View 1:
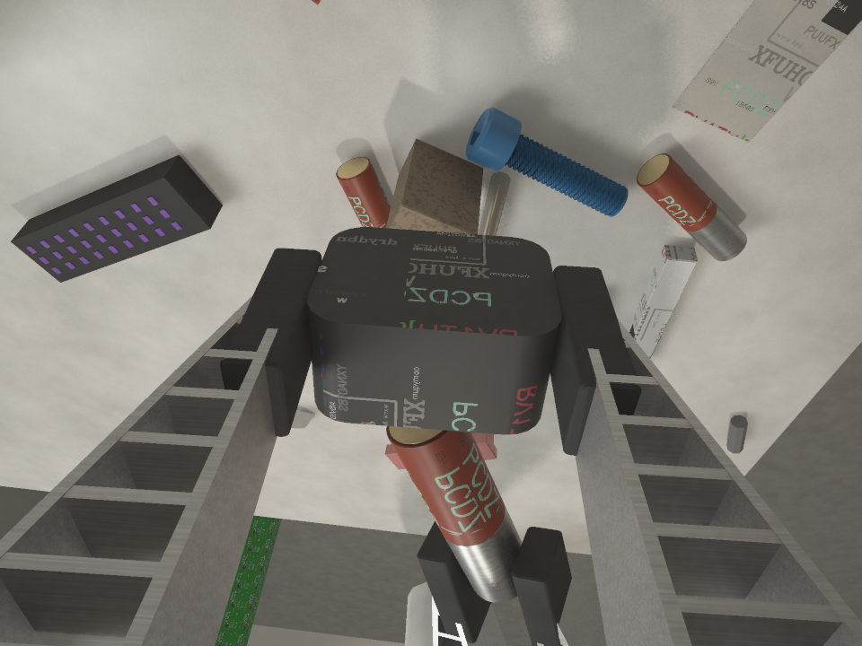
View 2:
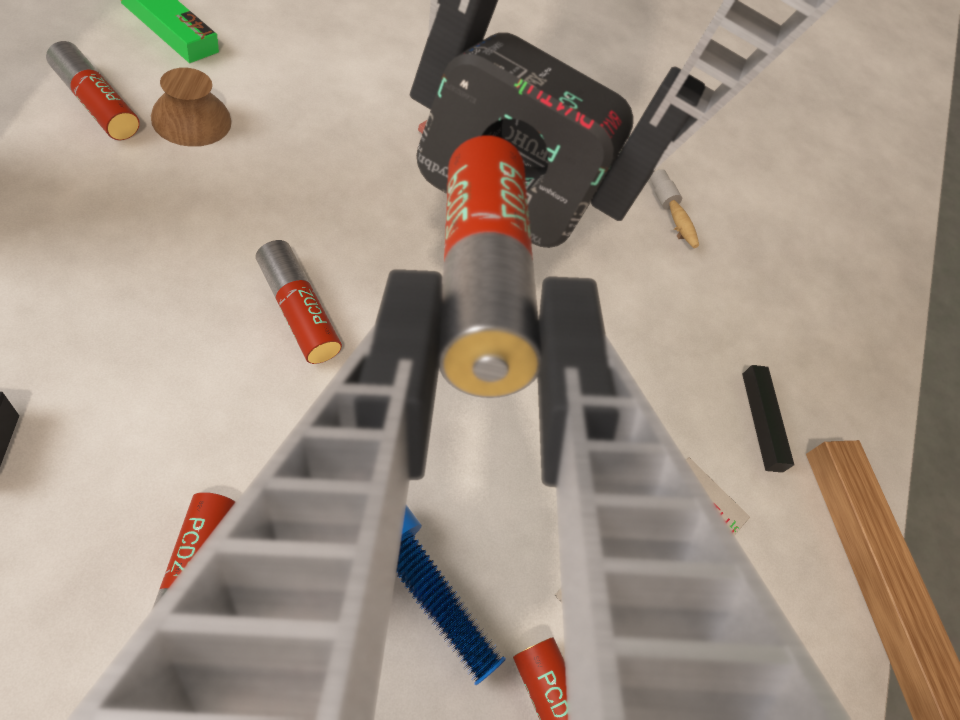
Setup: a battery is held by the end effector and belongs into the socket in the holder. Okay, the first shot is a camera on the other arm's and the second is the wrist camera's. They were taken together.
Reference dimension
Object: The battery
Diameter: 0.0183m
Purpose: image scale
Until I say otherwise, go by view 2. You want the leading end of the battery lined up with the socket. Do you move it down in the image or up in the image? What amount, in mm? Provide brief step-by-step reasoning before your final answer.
Tip at (486, 170), socket at (512, 156)
Gap along the axis ≈ 12.1 mm
Pushed straight in, it lands at (503, 153)
Its miss has a component of 2.0 px up in the image
Scale that way ≈ 3.84 px/mm
Offset = 2.0 / 3.84 = 0.5 mm
Answer: 0.5 mm down
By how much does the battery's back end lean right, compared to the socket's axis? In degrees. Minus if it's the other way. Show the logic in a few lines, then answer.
Tip at (486, 170)
50 mm back along its center line: (489, 308)
If it were straight, that would be at (391, 266)
The difference has a component of 89.9 px right
At about 4.93 px/mm, that's 89.9 / 4.93 = 18.2 mm
Its back end leans asin(18.2 / 50) = 21° that way, so its tip points left
Answer: 21
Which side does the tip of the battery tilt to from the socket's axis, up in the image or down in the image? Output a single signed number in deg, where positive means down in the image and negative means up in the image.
-9
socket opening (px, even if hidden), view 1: (434, 379)
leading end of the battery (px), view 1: (421, 416)
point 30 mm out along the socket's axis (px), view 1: (428, 471)
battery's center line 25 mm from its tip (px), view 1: (456, 485)
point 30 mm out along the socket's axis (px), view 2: (468, 203)
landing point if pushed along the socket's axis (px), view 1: (423, 377)
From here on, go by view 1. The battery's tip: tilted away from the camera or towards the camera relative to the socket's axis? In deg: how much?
0 deg
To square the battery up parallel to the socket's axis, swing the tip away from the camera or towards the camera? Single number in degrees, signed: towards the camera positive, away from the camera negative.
0
